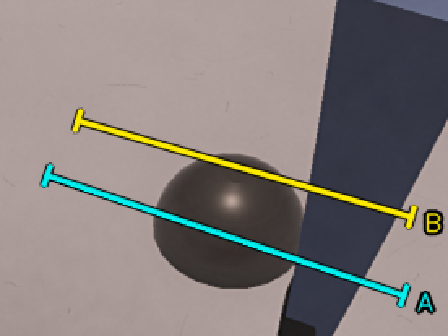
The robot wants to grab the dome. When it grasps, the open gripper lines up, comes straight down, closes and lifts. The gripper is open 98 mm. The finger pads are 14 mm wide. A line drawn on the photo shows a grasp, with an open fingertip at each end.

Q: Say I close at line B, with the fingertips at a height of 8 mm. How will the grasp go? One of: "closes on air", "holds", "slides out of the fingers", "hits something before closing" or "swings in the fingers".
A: slides out of the fingers
